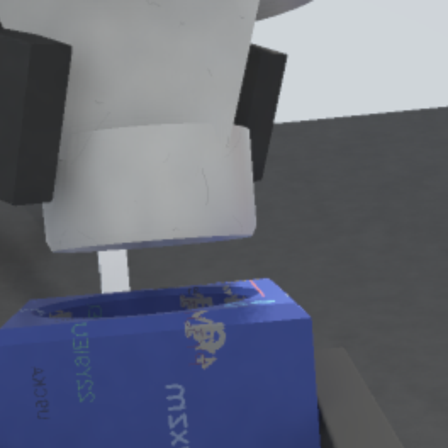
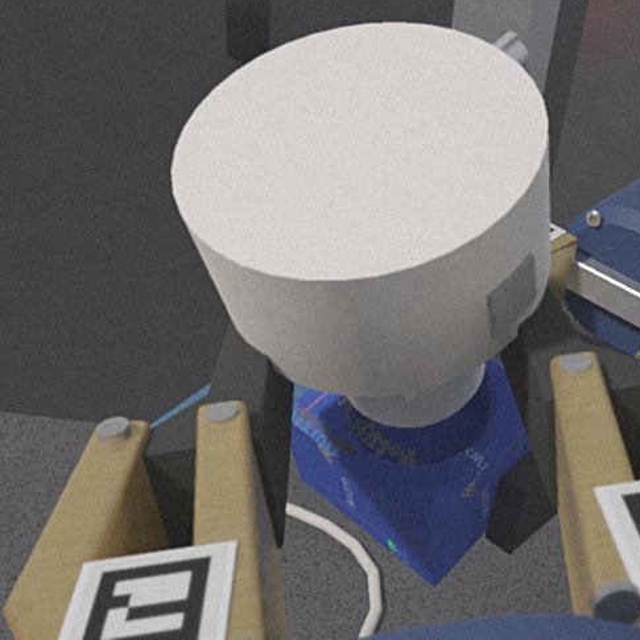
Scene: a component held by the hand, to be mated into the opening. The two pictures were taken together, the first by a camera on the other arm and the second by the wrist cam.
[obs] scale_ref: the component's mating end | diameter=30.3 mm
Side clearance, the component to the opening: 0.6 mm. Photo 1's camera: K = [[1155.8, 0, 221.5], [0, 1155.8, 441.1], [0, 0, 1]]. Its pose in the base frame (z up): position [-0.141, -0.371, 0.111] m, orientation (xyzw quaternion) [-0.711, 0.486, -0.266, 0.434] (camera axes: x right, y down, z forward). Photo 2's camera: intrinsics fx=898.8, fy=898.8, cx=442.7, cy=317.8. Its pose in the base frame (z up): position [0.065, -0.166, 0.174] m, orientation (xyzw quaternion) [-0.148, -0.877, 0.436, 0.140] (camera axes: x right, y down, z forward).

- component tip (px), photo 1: (152, 244)
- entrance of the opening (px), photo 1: (146, 301)
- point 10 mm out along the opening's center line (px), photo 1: (139, 232)
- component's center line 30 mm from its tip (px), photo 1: (133, 28)
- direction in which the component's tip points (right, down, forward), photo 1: [0.08, 0.99, 0.14]
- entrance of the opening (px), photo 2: (418, 400)
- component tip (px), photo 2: (413, 368)
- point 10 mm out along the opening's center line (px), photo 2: (414, 371)
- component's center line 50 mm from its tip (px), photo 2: (372, 196)
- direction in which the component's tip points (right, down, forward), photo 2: [0.11, 0.61, 0.79]
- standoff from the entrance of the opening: 8.2 mm
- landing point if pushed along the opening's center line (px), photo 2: (416, 391)
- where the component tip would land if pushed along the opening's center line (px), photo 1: (158, 301)

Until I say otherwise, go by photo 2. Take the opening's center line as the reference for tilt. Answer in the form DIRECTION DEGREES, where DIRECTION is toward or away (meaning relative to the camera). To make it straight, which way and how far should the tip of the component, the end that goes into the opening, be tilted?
toward 3

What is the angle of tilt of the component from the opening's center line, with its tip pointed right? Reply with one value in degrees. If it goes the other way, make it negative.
+4

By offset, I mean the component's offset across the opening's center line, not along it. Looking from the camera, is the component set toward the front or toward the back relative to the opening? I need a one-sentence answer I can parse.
It is set toward the back.
